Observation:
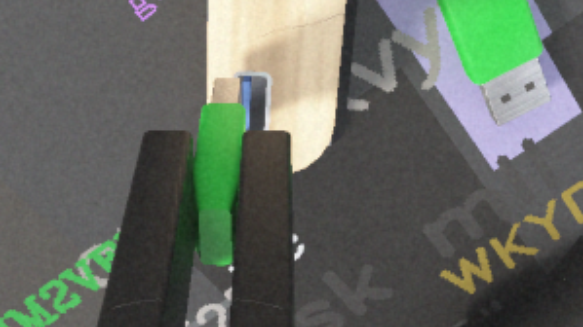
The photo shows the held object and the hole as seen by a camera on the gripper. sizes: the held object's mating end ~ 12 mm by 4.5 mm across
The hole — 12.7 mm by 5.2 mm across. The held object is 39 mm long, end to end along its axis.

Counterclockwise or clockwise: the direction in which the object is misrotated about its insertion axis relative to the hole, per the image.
counterclockwise
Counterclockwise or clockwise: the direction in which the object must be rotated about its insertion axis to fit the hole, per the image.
clockwise
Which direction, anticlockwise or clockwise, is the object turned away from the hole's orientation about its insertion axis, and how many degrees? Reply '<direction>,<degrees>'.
anticlockwise,3
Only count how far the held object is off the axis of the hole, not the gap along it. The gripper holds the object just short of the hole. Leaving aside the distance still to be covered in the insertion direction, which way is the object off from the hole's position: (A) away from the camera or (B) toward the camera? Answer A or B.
B
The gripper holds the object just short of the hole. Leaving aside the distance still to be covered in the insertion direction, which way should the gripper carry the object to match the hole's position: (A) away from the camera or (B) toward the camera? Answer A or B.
A
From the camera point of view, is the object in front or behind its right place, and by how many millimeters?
In front, 2 mm
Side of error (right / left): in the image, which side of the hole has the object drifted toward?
Left
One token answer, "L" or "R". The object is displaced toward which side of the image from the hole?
L
